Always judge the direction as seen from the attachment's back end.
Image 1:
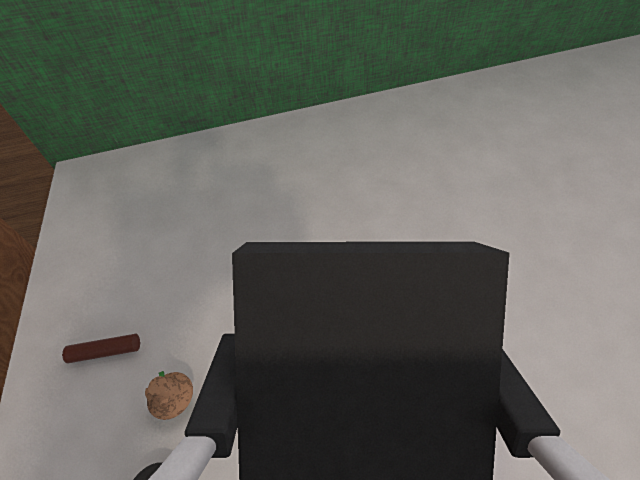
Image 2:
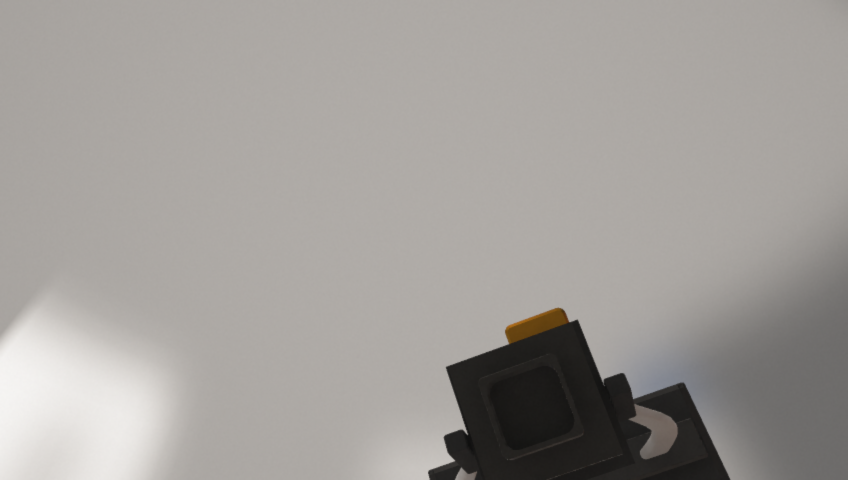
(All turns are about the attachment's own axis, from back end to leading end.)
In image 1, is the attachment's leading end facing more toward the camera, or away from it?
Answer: away
